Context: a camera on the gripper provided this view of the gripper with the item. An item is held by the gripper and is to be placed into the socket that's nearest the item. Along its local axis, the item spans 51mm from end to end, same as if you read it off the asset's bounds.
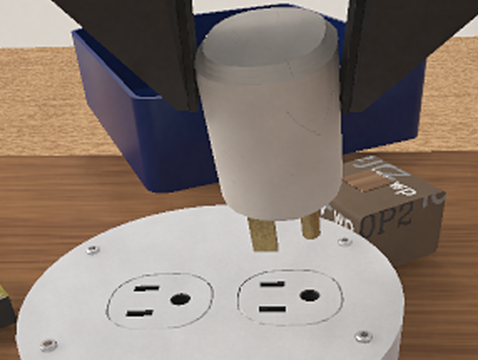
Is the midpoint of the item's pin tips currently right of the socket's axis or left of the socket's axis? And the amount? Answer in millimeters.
Right, 0.1 mm
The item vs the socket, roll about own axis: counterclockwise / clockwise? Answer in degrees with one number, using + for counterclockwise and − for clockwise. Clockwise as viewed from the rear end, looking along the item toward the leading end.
-10
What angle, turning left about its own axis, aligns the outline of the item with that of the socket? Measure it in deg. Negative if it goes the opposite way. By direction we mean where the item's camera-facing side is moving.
-10
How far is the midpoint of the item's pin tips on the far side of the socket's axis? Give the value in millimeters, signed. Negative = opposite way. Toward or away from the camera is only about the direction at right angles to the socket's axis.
-5.8
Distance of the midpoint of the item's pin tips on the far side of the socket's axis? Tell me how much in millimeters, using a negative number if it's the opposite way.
-5.8
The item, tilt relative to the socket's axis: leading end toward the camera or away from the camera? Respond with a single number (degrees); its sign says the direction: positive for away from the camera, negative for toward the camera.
12
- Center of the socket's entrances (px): (289, 296)
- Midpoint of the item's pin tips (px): (289, 234)
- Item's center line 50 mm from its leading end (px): (265, 42)
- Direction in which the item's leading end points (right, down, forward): [0.12, 0.65, 0.75]
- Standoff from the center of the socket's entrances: 23.7 mm
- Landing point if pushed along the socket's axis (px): (290, 307)
